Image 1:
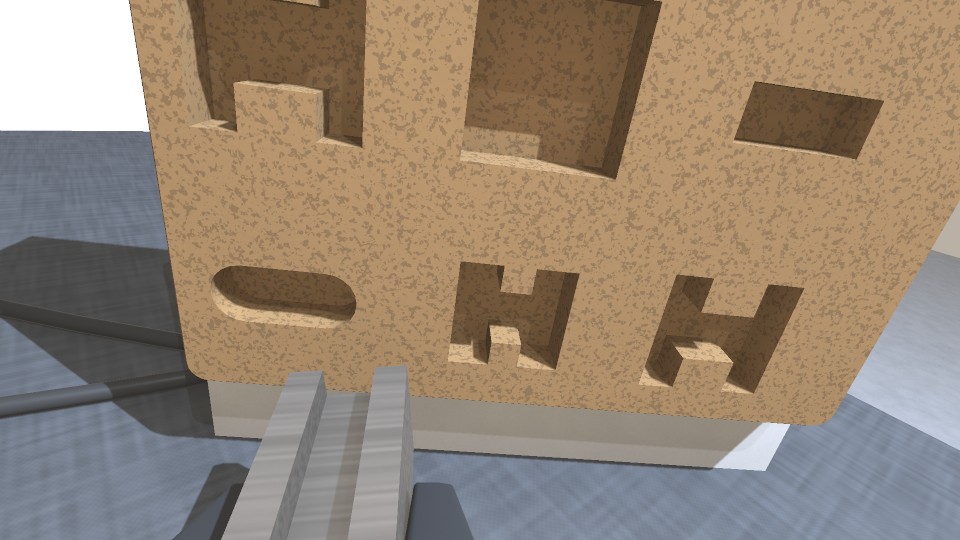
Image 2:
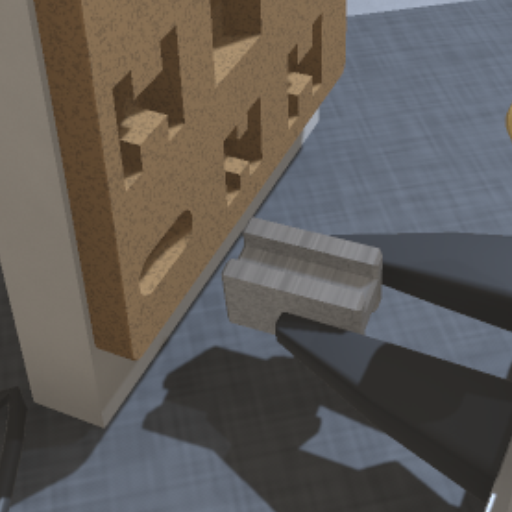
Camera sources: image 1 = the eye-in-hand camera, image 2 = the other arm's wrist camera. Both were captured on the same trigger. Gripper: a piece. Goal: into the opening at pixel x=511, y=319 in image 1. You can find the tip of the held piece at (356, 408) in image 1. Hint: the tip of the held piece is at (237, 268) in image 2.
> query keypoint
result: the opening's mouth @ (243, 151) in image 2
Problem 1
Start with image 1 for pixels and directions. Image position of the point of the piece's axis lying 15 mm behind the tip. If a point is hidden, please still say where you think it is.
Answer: (345, 467)

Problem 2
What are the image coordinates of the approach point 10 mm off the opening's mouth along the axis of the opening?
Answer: (516, 345)

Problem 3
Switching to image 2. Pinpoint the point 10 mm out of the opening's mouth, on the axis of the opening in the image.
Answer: (273, 159)

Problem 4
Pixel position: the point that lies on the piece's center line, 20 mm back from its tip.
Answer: (302, 285)

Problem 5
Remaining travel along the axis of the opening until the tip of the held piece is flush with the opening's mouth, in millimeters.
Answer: 12.0 mm

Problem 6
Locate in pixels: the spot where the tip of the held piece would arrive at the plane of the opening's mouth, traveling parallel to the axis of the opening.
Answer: (200, 257)

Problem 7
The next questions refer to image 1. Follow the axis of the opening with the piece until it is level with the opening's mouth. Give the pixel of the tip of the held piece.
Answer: (366, 371)

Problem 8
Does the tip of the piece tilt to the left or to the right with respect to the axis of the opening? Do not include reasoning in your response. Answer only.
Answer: left

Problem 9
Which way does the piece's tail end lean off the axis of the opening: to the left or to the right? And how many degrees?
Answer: 3 degrees right

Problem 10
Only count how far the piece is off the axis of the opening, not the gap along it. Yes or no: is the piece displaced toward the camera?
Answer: No

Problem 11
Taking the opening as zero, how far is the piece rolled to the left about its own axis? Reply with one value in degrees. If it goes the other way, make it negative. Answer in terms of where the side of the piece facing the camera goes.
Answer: 8

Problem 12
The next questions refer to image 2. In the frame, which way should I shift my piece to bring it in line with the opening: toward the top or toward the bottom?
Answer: top

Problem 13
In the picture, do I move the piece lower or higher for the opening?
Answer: Move it higher in the picture.

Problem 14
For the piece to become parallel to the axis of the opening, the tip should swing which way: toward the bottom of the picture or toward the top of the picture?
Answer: up

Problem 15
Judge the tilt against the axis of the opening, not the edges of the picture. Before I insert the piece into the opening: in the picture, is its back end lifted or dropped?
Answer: Lifted
